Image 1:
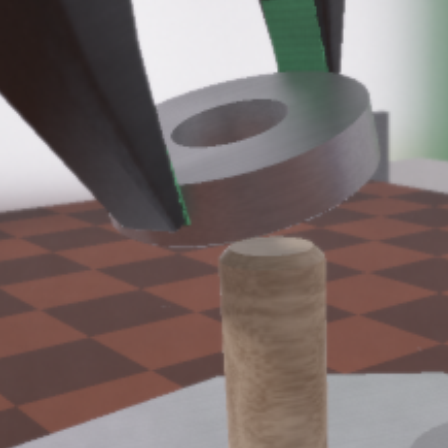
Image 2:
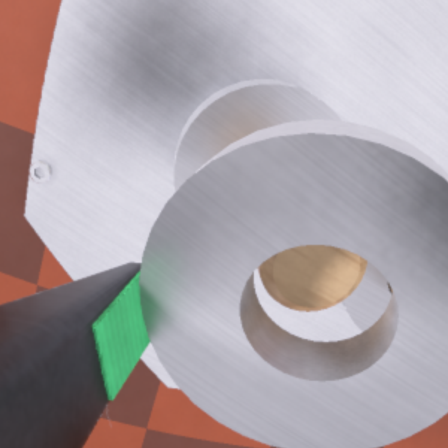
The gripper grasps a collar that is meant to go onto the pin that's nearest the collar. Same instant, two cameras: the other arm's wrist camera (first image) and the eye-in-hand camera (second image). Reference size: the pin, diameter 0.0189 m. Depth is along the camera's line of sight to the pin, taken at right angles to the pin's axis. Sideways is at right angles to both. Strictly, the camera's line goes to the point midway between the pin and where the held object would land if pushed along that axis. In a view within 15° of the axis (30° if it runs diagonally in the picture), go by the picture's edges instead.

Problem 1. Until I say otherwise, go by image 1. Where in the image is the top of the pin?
[271, 246]

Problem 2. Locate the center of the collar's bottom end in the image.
[245, 179]

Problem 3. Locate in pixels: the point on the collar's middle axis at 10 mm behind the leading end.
[230, 125]

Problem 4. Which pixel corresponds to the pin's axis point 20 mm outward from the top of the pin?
[267, 130]

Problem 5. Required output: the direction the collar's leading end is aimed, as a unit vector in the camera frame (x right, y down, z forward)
[0.19, 0.83, 0.53]

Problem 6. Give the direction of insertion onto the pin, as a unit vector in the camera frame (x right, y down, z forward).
[0.01, 0.95, 0.31]

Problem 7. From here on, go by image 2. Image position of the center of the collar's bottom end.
[323, 282]

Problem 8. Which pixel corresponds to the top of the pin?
[317, 268]

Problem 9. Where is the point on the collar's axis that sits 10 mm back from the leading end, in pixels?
[318, 315]

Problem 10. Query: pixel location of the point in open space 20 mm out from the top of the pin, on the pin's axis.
[353, 331]

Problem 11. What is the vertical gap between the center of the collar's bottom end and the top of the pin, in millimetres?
11.7 mm

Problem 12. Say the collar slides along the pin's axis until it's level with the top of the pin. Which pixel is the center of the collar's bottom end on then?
[305, 250]

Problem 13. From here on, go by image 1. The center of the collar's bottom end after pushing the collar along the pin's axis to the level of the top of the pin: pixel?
[248, 246]

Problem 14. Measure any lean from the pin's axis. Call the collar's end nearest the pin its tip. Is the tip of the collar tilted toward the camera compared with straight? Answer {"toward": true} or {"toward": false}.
{"toward": false}

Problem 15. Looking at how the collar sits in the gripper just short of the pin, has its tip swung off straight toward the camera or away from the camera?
Its tip has swung 13° away from the camera.

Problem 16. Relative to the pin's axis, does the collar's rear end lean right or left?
Left

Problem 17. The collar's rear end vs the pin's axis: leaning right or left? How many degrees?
Left, 12°

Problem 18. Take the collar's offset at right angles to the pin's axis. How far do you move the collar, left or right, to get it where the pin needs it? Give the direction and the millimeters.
4.1 mm right

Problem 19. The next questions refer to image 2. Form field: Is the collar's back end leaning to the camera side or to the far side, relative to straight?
The back end leans 10° to the camera side.
